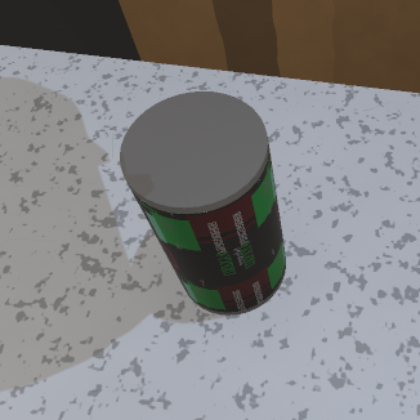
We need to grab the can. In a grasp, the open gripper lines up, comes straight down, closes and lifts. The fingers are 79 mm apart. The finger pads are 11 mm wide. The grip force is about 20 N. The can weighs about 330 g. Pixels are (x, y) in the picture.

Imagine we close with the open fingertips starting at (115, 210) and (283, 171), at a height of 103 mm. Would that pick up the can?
Yes.
